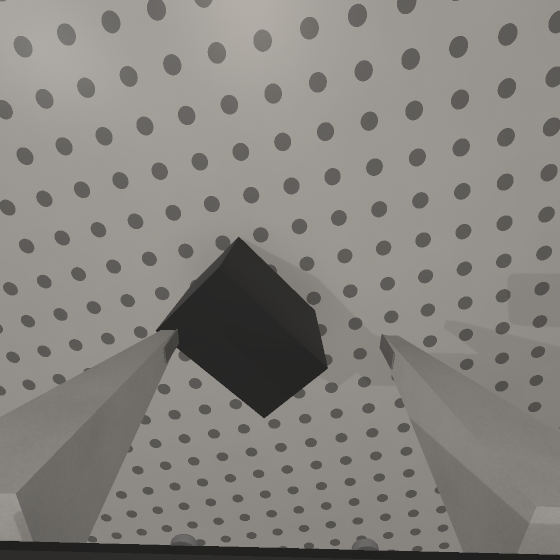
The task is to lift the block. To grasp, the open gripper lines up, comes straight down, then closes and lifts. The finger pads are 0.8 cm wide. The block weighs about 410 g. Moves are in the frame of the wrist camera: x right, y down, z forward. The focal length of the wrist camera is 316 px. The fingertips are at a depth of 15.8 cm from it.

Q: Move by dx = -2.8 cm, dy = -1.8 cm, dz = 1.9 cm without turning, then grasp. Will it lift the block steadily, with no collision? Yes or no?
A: No

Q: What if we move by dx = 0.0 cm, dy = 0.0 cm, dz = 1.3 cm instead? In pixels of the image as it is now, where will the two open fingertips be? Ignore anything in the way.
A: (185, 331) and (372, 336)

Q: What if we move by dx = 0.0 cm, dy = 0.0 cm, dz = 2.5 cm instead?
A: (192, 328) and (366, 332)

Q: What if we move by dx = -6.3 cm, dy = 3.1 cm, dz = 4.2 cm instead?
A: (101, 373) and (260, 377)

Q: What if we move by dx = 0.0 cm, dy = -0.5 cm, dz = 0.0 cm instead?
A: (178, 326) and (380, 331)

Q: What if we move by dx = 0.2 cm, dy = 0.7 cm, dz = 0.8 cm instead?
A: (186, 346) and (378, 351)

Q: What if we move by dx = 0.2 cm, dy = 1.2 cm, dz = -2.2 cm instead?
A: (167, 373) and (402, 379)

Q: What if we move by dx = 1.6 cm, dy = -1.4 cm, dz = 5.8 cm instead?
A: (229, 300) and (377, 303)

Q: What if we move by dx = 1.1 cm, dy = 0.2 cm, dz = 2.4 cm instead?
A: (211, 332) and (386, 336)
